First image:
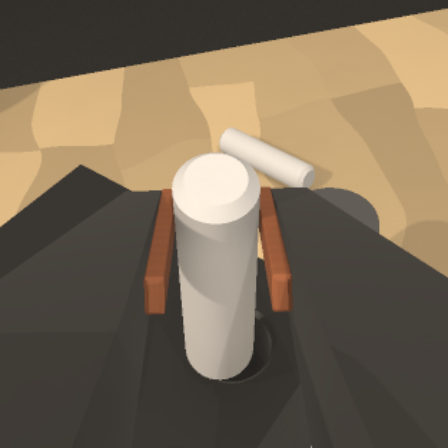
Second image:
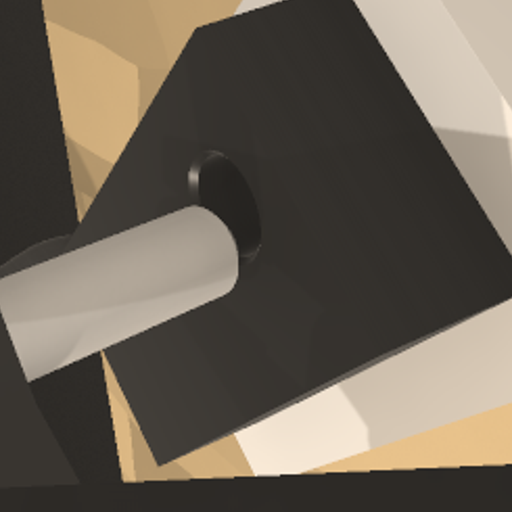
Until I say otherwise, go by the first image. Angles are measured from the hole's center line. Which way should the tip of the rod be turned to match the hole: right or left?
Right
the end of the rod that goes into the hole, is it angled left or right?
left
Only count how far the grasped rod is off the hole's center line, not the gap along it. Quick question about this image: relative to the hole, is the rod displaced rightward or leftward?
It's displaced leftward.
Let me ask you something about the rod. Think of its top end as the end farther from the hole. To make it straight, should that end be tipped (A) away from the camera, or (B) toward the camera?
A
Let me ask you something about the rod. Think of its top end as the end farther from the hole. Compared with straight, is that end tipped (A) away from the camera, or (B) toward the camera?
B
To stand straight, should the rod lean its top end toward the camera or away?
away
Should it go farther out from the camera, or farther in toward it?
Farther out from the camera, 3.6 mm.
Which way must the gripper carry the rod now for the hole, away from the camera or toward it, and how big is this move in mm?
Away from the camera, 3.6 mm.
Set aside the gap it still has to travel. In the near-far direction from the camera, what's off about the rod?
It's too near the camera.
